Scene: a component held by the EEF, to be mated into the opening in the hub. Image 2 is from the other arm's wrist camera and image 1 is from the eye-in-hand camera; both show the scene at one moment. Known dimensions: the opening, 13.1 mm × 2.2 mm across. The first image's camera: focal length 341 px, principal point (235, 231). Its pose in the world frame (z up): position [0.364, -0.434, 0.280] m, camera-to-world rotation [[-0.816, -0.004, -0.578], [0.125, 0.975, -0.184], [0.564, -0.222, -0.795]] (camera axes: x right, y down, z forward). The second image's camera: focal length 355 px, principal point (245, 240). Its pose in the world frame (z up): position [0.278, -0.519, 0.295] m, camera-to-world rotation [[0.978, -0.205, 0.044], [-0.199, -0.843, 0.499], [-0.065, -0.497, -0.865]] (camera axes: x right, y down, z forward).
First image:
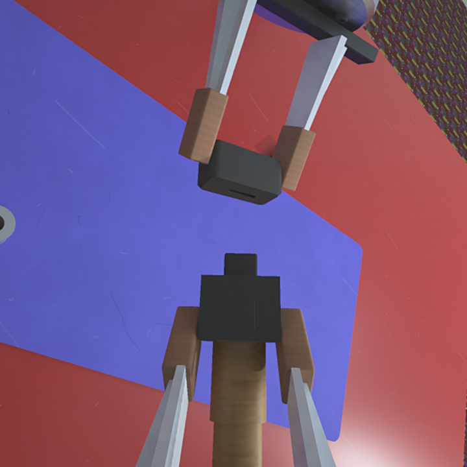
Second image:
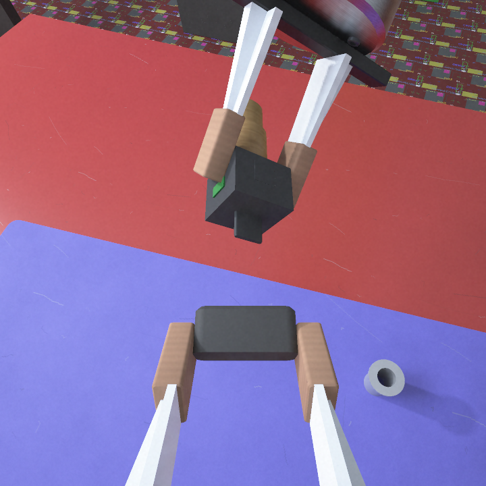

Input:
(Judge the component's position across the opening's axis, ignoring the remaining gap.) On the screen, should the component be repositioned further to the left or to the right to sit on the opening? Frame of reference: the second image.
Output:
It should be repositioned further to the left.
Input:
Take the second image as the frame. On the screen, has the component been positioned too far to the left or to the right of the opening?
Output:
It has been positioned too far to the right.
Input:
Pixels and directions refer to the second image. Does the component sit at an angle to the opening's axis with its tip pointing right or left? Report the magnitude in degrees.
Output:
0 degrees
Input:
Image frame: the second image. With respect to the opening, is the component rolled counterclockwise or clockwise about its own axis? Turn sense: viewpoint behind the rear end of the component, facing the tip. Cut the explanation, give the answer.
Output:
Counterclockwise
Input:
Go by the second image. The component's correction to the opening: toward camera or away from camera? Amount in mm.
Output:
Away from camera, 4.4 mm.
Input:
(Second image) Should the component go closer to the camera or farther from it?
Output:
Farther
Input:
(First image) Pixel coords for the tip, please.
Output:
(240, 253)
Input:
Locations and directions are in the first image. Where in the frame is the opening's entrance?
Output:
(242, 193)
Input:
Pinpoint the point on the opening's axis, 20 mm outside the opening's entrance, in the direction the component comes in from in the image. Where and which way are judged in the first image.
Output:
(241, 238)
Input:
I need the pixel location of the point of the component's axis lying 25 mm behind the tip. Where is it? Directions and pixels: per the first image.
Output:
(239, 319)
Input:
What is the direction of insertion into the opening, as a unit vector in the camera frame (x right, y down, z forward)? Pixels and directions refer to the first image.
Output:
[0.02, -0.95, 0.32]
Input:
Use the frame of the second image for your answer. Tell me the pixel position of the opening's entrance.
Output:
(241, 312)
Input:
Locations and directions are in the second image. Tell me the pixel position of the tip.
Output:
(248, 239)
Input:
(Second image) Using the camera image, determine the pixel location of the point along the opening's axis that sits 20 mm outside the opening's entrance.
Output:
(241, 262)
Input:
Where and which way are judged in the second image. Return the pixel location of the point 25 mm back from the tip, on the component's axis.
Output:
(248, 188)
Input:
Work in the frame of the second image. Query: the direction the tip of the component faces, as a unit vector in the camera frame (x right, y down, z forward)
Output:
[0.00, 0.88, -0.47]
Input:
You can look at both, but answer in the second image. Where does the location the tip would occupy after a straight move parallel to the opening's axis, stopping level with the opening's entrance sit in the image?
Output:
(248, 308)
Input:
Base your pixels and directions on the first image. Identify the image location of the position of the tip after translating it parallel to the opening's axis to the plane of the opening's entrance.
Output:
(242, 188)
